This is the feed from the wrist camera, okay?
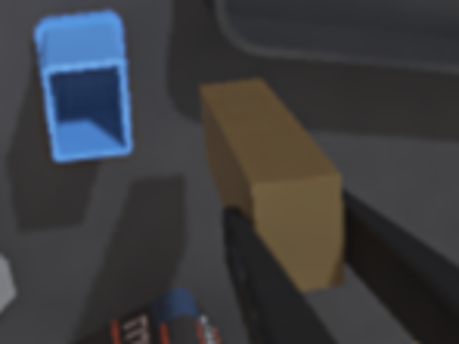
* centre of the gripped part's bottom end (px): (233, 122)
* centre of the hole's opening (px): (88, 112)
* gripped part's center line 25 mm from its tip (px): (251, 153)
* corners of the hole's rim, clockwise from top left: (47, 73), (119, 65), (127, 149), (58, 157)
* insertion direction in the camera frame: [-0.01, -0.50, 0.87]
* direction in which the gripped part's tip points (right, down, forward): [0.03, -0.38, 0.92]
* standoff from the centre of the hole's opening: 5 mm
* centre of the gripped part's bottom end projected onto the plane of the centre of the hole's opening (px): (230, 115)
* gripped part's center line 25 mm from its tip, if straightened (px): (255, 166)

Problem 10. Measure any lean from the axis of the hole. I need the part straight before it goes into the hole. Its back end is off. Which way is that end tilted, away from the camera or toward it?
Toward the camera.

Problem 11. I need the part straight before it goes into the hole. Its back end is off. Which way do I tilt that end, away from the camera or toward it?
Away from the camera.

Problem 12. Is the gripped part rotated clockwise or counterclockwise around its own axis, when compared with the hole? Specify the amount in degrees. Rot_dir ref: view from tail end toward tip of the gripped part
2° counterclockwise

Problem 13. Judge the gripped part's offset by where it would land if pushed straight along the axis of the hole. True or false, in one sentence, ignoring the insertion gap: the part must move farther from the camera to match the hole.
False, it must not move farther from the camera.

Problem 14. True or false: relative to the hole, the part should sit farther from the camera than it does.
False
